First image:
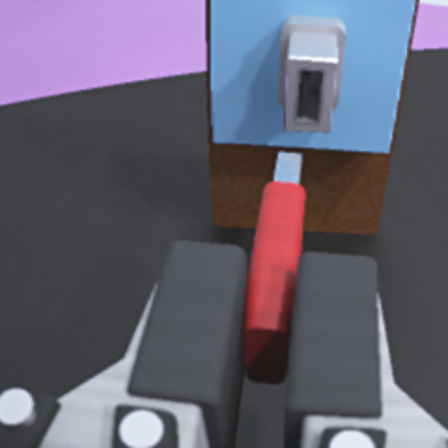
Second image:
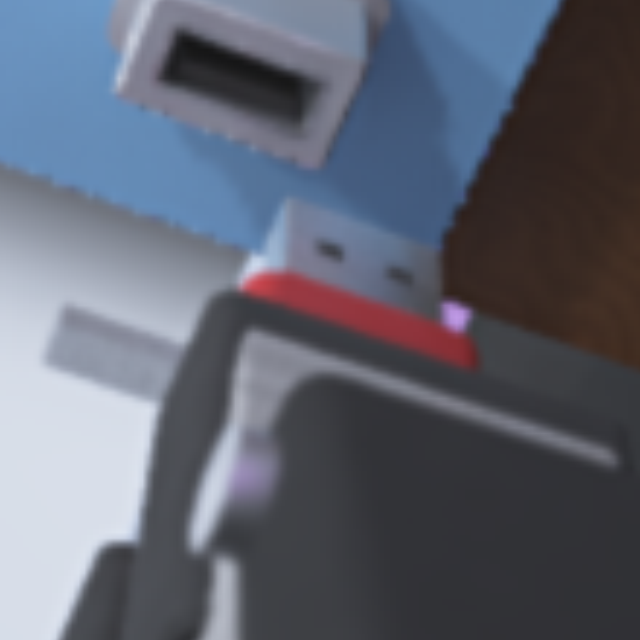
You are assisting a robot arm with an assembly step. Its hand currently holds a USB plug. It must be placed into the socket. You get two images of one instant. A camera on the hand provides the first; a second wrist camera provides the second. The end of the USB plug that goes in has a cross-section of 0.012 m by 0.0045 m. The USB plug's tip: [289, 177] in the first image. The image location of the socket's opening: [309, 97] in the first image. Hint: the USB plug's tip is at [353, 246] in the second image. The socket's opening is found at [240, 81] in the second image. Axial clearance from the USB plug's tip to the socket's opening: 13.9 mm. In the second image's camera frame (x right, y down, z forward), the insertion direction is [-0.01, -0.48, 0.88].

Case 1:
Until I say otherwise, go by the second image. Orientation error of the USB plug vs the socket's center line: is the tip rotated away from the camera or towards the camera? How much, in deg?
towards, 2°
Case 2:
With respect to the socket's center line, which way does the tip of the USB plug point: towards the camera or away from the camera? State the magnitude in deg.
towards, 2°
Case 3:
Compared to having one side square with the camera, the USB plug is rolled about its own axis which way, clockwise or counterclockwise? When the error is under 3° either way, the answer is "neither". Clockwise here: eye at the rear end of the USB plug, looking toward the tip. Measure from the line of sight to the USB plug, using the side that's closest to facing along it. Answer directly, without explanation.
clockwise
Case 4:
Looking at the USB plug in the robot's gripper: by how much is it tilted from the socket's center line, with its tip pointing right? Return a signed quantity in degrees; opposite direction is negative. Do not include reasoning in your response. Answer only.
1
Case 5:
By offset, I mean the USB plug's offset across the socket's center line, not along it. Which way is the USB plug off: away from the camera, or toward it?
away
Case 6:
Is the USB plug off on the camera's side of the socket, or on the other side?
the other side
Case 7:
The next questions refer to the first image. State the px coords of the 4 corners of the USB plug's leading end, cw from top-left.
[278, 151], [302, 153], [298, 201], [276, 199]
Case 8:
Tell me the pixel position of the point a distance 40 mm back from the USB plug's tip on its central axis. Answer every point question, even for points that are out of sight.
[267, 340]
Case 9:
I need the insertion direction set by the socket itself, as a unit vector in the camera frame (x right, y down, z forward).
[-0.05, -0.64, 0.77]
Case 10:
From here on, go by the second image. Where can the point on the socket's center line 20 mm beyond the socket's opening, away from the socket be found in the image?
[226, 199]
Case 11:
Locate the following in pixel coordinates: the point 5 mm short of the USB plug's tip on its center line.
[352, 283]
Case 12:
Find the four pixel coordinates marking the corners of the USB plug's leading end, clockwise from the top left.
[287, 193], [441, 248], [416, 296], [264, 243]
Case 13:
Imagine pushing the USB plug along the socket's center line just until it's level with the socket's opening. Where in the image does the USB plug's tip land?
[351, 161]
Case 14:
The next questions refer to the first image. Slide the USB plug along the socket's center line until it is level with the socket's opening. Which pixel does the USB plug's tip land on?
[291, 138]
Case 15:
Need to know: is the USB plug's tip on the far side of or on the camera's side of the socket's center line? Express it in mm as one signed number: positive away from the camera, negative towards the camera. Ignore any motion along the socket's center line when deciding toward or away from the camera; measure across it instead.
10.6
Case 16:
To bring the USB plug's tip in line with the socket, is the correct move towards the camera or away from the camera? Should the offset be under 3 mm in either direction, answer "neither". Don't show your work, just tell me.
towards
